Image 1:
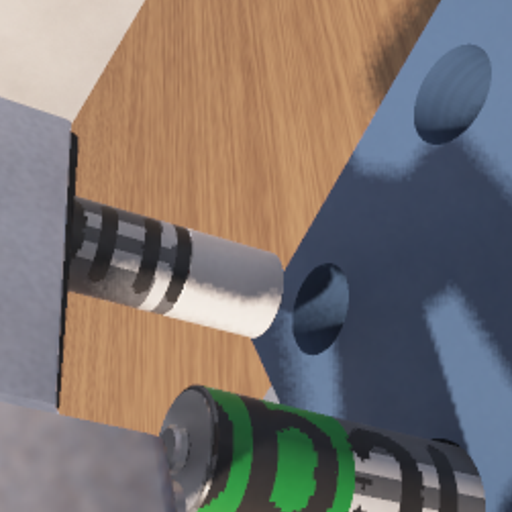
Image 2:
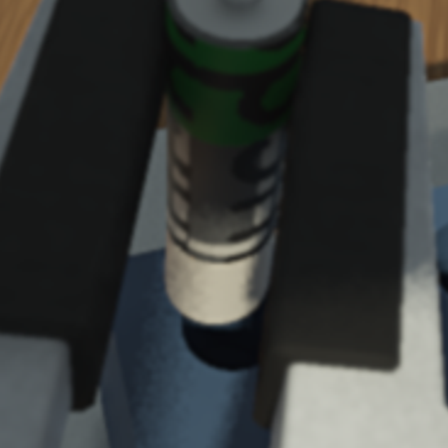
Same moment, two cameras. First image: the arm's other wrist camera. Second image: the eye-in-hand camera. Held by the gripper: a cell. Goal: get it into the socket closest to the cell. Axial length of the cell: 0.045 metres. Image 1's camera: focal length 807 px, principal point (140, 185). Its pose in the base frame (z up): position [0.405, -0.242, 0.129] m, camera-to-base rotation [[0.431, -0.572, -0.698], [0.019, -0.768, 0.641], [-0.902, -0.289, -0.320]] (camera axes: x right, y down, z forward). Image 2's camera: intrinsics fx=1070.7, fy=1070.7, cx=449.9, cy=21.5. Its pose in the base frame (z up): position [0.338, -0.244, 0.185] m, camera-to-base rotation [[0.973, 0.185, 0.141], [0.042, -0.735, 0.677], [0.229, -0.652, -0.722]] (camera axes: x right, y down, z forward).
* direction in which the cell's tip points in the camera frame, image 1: [0.92, 0.28, 0.29]
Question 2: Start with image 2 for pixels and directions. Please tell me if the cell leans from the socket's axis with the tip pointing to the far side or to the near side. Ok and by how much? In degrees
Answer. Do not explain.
1 deg to the near side
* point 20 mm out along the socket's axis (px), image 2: (251, 227)
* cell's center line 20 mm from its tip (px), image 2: (225, 171)
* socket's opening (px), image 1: (319, 308)
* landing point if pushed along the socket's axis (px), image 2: (213, 305)
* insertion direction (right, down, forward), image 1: [0.90, 0.29, 0.32]
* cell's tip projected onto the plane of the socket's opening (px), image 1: (305, 307)
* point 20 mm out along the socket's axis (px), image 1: (170, 265)
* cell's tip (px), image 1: (263, 295)
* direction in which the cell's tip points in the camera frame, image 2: [-0.19, 0.66, 0.72]
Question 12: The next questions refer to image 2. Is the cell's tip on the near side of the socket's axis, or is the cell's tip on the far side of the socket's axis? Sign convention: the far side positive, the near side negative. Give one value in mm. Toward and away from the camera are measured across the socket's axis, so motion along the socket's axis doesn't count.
2
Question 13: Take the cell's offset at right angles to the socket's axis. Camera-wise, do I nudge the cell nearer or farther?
nearer
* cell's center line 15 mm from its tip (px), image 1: (149, 264)
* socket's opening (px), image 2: (233, 321)
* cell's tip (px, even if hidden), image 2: (217, 278)
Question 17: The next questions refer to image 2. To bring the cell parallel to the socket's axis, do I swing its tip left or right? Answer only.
left
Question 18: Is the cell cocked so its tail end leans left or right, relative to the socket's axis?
left
